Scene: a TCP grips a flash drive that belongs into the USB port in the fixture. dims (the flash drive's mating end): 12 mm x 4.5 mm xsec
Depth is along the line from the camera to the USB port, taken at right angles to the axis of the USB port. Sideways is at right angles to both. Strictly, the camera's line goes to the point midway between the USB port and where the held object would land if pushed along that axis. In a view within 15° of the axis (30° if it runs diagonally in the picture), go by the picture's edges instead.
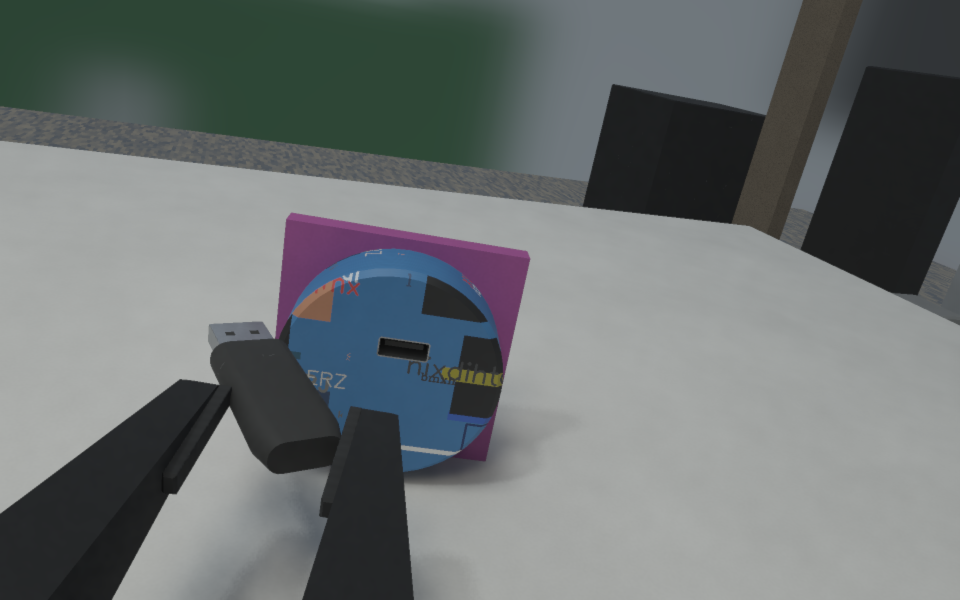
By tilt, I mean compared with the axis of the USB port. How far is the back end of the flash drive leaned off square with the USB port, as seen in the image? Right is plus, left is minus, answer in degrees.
28°
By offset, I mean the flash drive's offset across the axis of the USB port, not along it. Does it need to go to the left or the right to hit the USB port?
right
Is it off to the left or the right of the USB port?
left
